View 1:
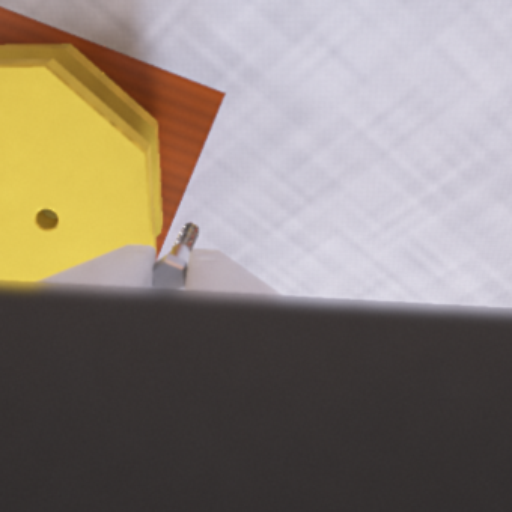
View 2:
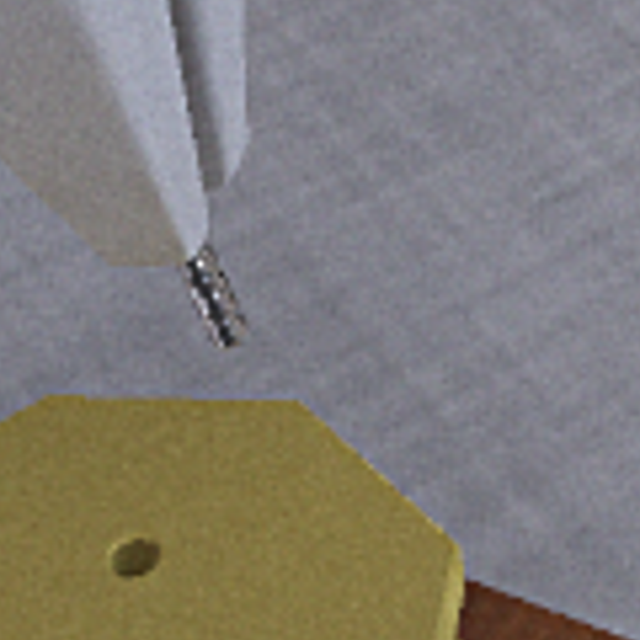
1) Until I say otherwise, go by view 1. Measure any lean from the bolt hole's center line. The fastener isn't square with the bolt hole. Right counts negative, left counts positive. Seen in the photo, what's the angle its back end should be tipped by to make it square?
-9°
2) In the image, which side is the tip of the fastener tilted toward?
Right
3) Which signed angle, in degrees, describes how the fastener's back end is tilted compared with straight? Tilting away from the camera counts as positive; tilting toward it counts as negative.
-6°
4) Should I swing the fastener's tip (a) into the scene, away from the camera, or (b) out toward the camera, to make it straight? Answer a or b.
b
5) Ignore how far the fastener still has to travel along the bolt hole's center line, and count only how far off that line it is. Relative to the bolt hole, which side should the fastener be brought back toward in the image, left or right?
Left
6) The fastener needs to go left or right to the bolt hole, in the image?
Left
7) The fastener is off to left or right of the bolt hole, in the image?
Right
